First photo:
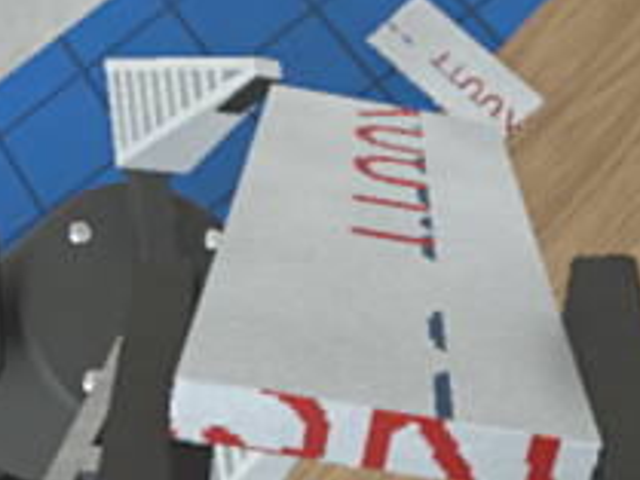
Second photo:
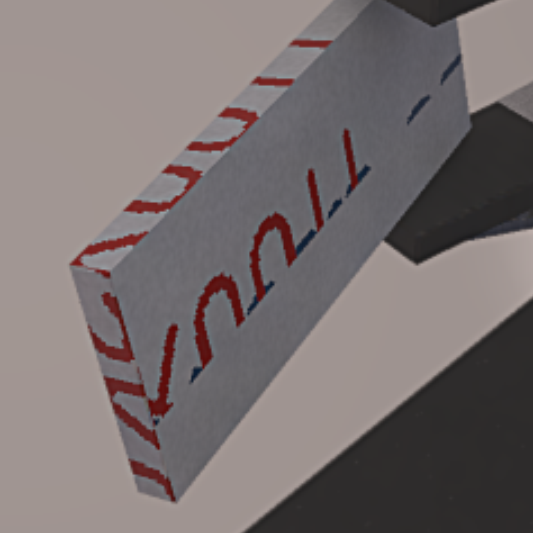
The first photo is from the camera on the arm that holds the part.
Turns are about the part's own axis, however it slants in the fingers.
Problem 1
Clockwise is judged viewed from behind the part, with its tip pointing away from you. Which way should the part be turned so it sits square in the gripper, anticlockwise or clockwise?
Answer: anticlockwise

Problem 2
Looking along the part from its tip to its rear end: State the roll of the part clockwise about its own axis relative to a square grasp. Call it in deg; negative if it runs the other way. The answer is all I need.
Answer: -11
